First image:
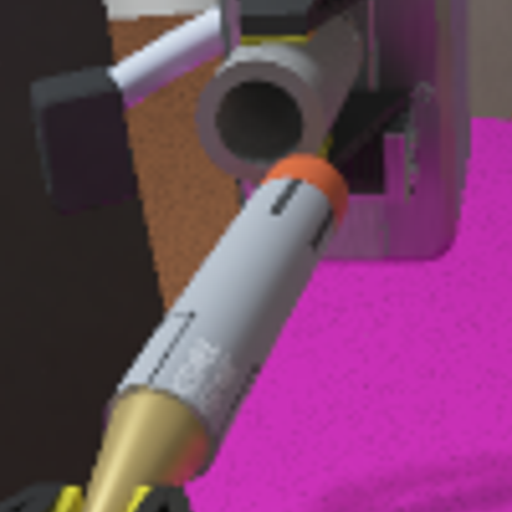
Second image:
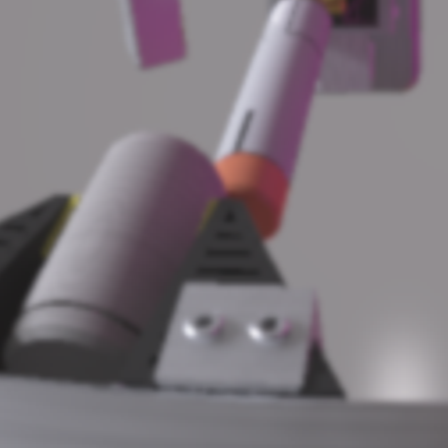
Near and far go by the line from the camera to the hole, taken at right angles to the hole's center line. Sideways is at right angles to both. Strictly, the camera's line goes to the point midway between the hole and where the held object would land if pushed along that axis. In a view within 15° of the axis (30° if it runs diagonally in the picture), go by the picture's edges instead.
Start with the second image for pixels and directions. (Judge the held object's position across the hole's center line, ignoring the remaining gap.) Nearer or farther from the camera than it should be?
farther
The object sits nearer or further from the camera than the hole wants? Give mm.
Further, 1.7 mm.
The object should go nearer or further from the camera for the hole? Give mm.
Nearer, 1.7 mm.
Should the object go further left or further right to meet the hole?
left
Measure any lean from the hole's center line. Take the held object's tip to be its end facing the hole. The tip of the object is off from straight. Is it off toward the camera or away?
away
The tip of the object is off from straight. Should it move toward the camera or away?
toward
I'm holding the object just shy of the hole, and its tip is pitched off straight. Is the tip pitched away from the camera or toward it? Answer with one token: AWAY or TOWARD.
AWAY
